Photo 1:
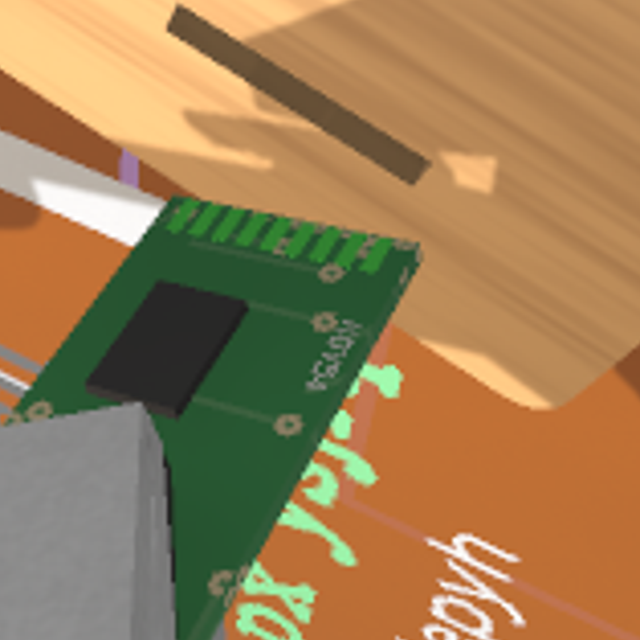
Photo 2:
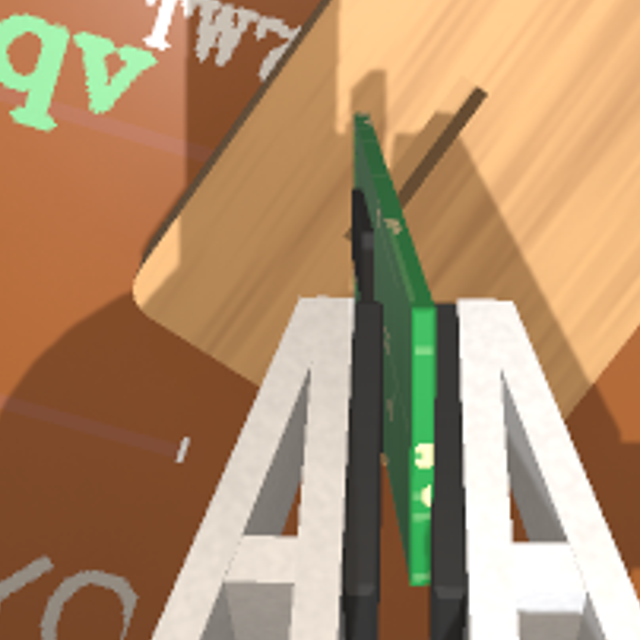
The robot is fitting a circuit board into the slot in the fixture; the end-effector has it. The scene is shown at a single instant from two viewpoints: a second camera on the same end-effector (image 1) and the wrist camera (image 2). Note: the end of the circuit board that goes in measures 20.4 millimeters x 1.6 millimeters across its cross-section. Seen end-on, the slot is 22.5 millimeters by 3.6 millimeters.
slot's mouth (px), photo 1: (295, 94)
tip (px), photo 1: (293, 223)
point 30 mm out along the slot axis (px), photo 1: (109, 395)
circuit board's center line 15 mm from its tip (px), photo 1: (201, 364)
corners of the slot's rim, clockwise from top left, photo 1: (178, 2), (433, 162), (412, 187), (164, 30)
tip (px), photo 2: (360, 207)
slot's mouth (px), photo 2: (415, 166)
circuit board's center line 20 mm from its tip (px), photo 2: (382, 292)
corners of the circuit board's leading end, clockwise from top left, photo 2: (352, 112), (368, 112), (368, 299), (353, 299)
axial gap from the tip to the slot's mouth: 7.4 mm
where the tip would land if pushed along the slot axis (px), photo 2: (359, 181)
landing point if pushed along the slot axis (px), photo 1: (331, 157)

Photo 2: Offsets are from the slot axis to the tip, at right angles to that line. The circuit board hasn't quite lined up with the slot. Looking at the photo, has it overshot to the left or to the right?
It has overshot to the left.

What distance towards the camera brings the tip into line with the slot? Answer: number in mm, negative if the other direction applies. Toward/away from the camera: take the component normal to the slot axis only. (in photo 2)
+0.9

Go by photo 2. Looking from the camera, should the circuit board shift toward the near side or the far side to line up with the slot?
Near side

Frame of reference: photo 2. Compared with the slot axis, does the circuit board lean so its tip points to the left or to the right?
left

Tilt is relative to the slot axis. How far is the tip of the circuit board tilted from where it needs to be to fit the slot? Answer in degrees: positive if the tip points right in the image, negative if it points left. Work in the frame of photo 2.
-4°

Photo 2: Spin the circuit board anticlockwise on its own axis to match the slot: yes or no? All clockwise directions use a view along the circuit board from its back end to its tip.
no

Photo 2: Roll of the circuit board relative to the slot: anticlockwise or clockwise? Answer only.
anticlockwise
